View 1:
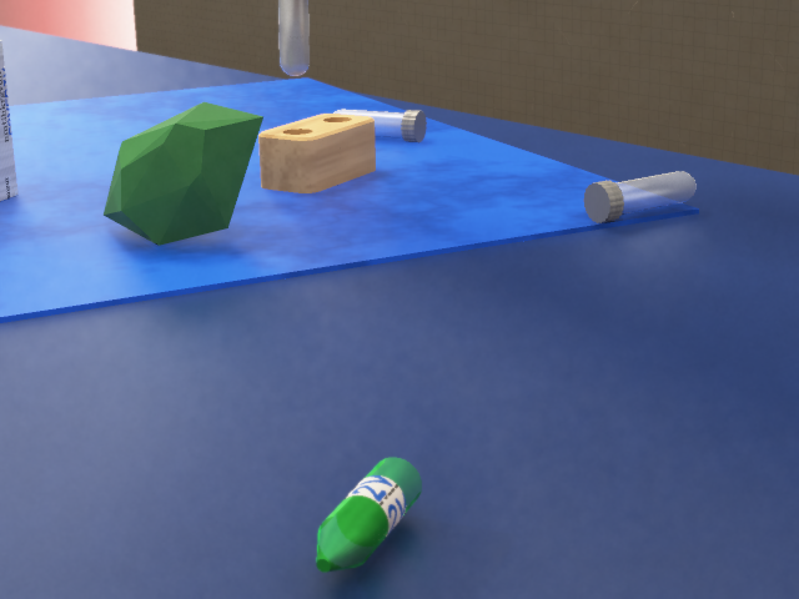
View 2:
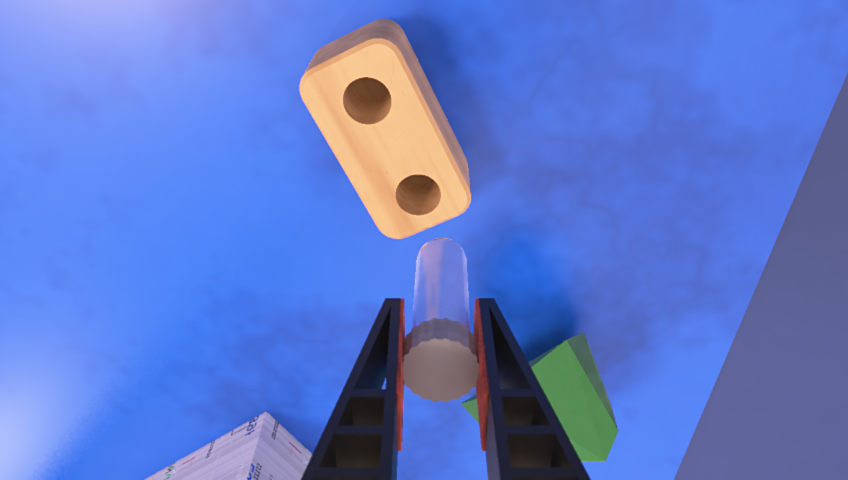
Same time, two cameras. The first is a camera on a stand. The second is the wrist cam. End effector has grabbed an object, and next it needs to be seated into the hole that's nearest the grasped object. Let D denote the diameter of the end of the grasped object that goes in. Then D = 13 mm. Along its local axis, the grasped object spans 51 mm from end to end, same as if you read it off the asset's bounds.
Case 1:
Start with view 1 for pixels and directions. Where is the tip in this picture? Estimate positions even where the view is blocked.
(294, 75)
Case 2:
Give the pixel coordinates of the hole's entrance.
(297, 131)
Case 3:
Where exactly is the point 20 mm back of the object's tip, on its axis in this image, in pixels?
(293, 29)
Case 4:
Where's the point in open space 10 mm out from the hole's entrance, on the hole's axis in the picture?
(296, 109)
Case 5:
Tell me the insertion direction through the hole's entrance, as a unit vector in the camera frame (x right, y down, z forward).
[0.02, 0.95, 0.30]
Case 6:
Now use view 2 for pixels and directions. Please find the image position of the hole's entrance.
(418, 195)
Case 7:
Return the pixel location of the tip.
(441, 250)
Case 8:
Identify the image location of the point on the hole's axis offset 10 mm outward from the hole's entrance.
(417, 210)
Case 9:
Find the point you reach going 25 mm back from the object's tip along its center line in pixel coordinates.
(441, 301)
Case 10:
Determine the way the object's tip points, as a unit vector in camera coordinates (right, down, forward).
[0.03, -0.46, 0.89]
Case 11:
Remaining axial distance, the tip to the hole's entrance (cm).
2.61 cm
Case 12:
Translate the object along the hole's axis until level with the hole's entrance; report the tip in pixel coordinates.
(440, 206)
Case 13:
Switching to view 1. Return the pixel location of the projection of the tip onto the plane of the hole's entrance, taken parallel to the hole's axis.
(297, 134)
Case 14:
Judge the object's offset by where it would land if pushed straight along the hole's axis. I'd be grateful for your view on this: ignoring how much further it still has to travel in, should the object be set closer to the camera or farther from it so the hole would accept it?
farther
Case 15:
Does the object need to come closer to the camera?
No.
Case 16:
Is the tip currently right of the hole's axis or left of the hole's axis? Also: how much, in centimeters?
0.01 cm left
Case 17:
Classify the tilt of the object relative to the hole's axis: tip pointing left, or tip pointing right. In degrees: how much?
1° left
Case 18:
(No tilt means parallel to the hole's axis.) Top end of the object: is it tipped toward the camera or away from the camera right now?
away
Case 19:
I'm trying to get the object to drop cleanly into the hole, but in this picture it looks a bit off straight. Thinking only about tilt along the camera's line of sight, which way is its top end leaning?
Away from the camera
